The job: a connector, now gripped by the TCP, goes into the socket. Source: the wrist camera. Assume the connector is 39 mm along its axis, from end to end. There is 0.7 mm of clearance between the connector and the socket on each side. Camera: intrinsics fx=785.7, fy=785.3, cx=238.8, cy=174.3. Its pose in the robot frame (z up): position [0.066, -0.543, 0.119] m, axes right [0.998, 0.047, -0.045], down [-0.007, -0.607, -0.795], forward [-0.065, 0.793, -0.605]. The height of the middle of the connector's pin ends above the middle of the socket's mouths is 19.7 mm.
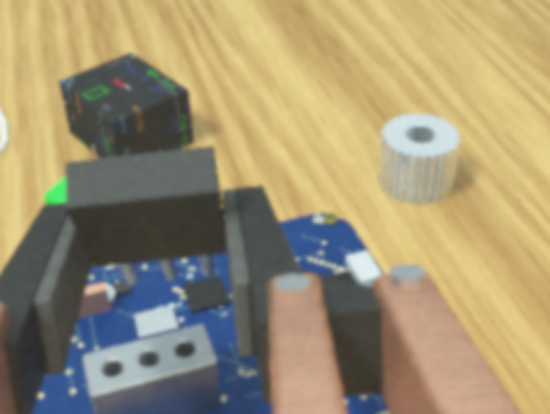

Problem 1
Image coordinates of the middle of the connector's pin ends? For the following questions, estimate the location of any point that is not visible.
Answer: x=170, y=273
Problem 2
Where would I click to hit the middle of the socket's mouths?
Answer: x=149, y=357
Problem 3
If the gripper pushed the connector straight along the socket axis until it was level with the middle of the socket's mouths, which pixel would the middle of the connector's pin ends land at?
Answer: x=178, y=336
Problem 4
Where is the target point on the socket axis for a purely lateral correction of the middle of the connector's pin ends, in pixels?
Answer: x=138, y=293
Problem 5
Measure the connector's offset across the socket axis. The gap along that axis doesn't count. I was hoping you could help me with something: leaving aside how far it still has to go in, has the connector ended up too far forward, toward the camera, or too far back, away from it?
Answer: back
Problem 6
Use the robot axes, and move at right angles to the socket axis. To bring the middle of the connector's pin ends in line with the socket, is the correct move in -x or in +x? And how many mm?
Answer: 5.9 mm -x
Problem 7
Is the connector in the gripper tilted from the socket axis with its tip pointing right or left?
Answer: right
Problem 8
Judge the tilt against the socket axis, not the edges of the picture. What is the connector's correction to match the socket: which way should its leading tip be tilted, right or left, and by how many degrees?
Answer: Left, 4 degrees
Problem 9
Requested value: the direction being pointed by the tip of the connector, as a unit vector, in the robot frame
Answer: [-0.01, 0.37, -0.93]
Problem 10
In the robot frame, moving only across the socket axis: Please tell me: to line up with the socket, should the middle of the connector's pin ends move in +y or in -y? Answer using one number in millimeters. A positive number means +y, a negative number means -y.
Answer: -5.9
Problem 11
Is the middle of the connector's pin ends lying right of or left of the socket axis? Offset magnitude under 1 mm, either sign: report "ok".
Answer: right
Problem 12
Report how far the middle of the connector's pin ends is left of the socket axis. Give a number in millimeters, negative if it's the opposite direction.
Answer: -7.1
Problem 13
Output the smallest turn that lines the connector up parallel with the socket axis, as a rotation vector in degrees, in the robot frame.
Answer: [-22, -1, 0]
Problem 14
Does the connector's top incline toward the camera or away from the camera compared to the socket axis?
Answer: toward
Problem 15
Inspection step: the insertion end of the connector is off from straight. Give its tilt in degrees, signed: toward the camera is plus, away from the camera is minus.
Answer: -21°
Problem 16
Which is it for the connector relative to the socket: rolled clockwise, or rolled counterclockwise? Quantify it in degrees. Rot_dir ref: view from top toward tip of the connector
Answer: 12° clockwise
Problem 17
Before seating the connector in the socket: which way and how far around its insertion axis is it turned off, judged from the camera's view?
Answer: clockwise 12°
